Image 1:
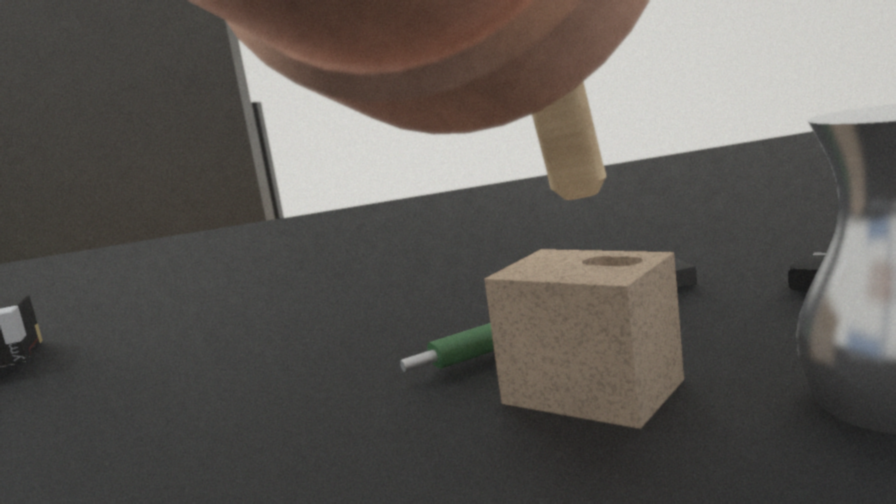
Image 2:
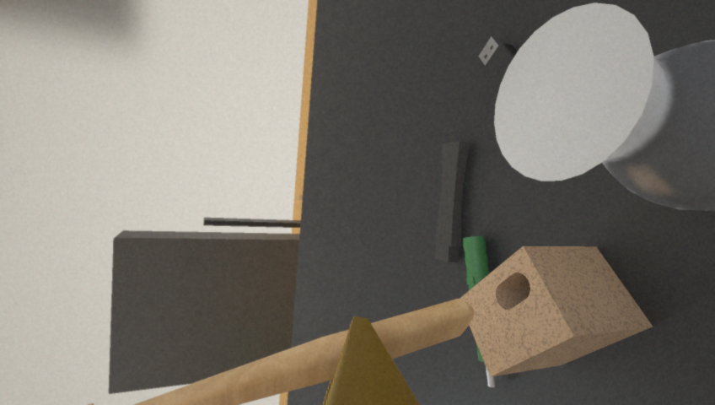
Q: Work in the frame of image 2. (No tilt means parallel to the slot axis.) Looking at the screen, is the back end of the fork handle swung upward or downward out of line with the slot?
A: downward
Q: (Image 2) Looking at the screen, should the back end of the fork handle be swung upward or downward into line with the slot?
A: upward
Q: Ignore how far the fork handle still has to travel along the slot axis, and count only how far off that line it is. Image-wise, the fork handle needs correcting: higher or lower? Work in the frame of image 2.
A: Higher
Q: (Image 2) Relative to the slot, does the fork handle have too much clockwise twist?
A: No.
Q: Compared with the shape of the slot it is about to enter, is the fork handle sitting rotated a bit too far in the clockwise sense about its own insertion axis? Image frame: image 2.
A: No
